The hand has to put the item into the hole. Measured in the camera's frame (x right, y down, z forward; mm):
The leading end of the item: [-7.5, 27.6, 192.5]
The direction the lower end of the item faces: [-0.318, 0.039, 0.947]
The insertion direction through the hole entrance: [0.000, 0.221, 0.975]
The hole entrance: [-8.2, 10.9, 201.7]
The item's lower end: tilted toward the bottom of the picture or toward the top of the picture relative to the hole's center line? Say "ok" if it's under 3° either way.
Up

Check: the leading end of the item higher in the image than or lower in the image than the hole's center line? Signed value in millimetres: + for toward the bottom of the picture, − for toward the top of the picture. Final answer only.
18.3

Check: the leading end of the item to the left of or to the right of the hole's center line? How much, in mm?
Right, 0.7 mm

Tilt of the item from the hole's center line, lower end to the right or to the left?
Left
